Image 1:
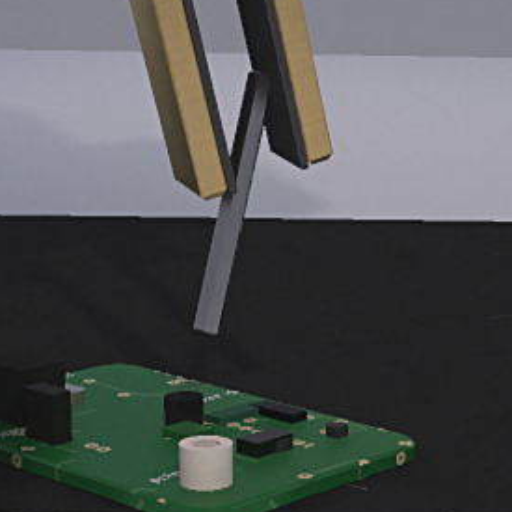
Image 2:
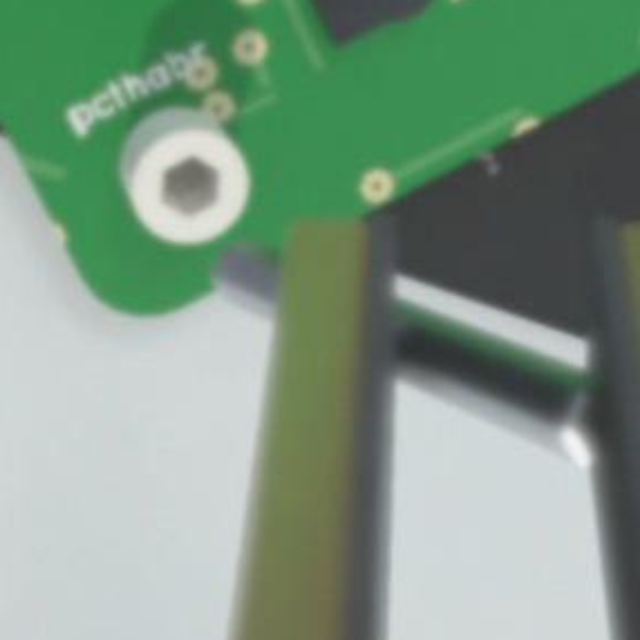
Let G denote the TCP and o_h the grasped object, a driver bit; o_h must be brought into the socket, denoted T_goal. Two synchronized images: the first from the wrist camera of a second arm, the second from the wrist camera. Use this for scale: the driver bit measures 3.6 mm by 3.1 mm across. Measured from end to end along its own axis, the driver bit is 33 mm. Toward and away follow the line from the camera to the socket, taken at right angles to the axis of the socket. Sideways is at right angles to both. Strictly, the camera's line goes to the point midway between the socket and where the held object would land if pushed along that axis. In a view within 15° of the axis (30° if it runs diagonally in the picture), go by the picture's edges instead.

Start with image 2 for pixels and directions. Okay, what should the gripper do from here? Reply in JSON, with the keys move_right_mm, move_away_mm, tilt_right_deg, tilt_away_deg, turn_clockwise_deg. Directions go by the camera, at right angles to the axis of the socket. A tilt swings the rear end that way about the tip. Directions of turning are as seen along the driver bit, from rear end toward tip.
{"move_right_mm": 0.0, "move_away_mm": -0.2, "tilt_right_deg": -17, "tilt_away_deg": -2, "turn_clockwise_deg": -24}
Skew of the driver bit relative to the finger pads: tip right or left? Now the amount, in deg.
31.0° left
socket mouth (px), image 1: [205, 443]
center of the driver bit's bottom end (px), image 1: [205, 332]
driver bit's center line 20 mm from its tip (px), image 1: [239, 177]
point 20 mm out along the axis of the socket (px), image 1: [204, 290]
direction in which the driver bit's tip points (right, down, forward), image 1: [-0.21, 0.98, 0.01]
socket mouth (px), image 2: [190, 186]
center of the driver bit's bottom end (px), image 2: [238, 270]
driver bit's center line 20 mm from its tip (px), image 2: [432, 352]
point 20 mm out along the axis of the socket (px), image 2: [256, 301]
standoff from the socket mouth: 14.7 mm
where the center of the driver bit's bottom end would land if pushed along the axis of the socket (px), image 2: [192, 189]
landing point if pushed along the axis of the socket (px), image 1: [207, 443]
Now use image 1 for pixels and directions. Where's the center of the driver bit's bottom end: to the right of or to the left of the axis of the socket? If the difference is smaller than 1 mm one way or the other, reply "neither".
neither
